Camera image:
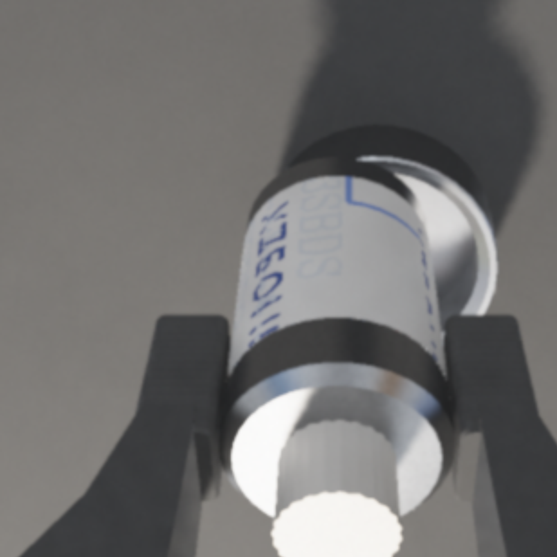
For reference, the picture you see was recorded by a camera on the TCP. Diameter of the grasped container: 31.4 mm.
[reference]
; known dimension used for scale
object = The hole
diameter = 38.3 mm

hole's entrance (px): (376, 271)
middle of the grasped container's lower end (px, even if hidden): (337, 229)
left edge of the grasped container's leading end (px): (259, 226)
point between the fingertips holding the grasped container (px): (337, 349)
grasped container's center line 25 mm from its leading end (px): (337, 319)
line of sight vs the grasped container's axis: 34°
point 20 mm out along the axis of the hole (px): (373, 327)
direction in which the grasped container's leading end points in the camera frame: [0.00, -0.60, 0.80]
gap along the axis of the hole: 6.2 mm
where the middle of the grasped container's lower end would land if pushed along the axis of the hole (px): (338, 214)
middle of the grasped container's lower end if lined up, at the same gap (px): (375, 287)
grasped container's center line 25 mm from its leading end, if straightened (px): (328, 300)
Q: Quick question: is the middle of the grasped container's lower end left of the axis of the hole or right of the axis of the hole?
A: left
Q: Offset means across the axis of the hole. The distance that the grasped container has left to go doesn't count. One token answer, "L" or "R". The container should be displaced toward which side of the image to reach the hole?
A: R
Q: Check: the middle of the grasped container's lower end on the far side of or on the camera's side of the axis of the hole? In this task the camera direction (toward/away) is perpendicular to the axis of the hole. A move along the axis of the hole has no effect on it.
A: camera's side
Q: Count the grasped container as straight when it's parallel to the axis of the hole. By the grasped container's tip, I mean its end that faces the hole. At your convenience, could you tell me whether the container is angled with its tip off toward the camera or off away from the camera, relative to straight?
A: Toward
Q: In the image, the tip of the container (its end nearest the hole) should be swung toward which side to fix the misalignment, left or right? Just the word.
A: right
